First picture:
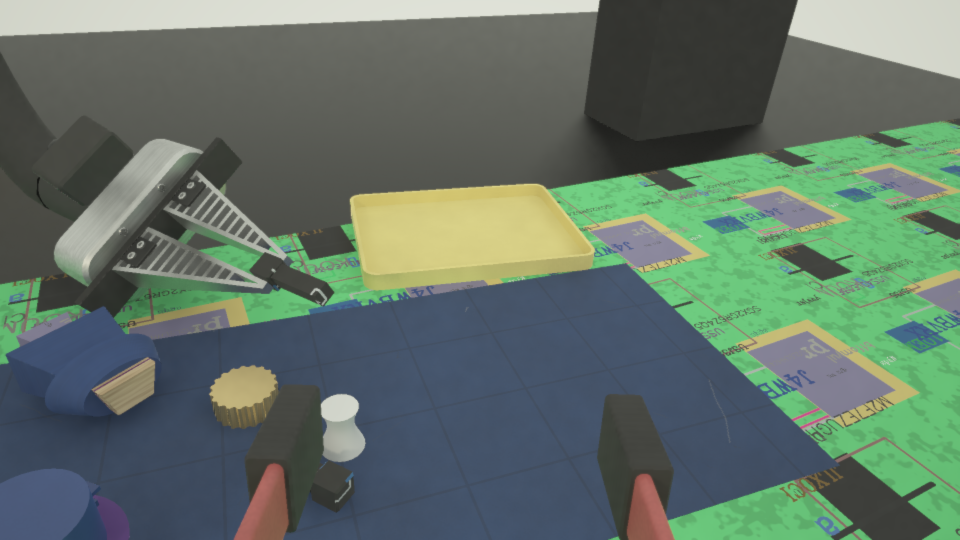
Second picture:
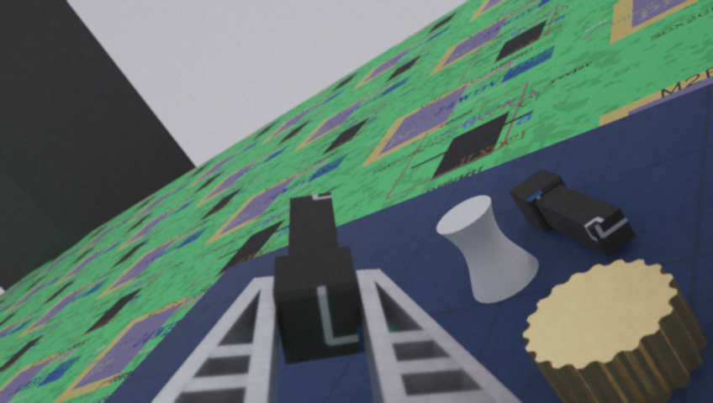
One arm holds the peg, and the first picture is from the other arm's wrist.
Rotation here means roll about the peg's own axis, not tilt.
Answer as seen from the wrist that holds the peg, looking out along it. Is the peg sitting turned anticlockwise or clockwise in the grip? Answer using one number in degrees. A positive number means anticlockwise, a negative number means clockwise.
4.8
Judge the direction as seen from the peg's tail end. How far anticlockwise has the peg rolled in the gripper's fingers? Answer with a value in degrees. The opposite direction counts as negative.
4.8
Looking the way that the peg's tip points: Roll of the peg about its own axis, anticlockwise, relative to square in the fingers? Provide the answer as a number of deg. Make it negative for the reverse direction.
4.8
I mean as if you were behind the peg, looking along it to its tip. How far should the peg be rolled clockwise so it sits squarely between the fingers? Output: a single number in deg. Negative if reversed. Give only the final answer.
4.8
